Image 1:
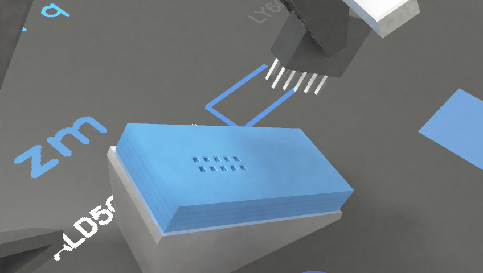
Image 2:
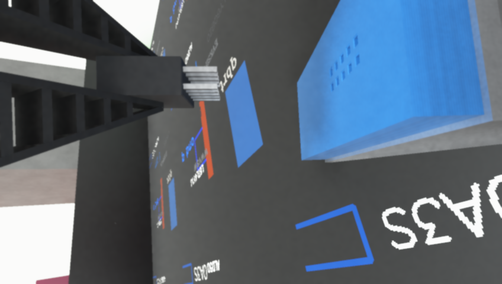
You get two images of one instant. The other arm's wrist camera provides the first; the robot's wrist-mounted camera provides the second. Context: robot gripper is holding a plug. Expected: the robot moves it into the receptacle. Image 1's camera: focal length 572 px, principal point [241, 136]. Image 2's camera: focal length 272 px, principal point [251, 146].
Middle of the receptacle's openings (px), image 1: [220, 163]
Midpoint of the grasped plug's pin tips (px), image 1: [292, 86]
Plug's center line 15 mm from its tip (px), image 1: [312, 52]
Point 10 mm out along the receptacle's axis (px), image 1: [232, 143]
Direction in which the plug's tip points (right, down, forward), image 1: [-0.42, 0.75, 0.51]
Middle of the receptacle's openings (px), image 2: [342, 66]
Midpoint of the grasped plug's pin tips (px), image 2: [218, 85]
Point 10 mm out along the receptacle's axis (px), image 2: [308, 67]
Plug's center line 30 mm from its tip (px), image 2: [127, 86]
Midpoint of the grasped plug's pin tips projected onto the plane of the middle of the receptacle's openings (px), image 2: [328, 83]
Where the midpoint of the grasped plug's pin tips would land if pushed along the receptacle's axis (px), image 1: [245, 162]

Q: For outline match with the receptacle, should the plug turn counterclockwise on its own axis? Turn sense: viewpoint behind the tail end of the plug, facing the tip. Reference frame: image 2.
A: Yes

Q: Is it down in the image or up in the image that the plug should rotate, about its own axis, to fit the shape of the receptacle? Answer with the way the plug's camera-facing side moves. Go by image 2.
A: Up

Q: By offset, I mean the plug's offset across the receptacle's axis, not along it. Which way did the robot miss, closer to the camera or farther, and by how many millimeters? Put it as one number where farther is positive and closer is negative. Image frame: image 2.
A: +12.1 mm

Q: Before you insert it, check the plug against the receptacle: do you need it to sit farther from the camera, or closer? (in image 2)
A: Closer

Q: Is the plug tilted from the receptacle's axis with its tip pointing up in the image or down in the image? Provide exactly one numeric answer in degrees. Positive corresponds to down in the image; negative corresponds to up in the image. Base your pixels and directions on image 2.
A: 1

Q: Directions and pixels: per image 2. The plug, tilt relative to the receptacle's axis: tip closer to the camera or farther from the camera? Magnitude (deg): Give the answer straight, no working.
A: Farther, 3°

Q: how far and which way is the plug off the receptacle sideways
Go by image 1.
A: 8.0 mm right

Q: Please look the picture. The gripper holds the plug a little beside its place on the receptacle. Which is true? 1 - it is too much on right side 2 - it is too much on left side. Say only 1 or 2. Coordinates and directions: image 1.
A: 1
